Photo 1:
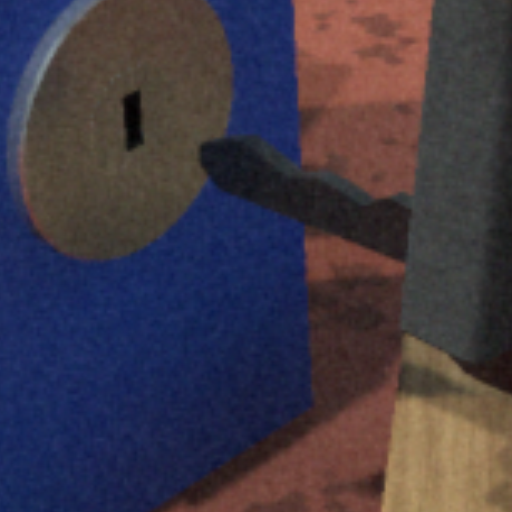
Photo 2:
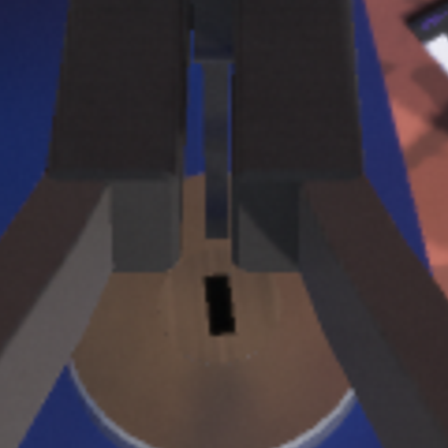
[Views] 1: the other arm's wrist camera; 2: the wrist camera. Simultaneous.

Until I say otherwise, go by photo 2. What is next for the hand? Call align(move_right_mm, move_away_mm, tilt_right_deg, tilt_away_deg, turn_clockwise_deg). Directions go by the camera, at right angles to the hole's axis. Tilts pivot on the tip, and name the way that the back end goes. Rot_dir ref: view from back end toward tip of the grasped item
align(0.1, -0.1, 0, 0, -7)
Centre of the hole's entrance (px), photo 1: x=132, y=120
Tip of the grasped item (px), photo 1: x=206, y=150
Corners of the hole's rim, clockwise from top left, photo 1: x=121, y=97, x=139, y=88, x=143, y=143, x=126, y=152
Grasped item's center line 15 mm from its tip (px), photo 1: x=315, y=192
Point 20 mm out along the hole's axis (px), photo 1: x=272, y=175
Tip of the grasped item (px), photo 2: x=218, y=230
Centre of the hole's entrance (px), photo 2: x=219, y=304
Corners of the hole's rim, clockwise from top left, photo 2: x=203, y=276, x=228, y=273, x=236, y=333, x=210, y=336
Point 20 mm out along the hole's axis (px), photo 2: x=218, y=164
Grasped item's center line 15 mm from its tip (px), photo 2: x=216, y=121
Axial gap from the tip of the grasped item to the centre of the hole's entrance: 10.7 mm
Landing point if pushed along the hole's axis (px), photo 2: x=218, y=304
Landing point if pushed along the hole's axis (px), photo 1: x=133, y=121
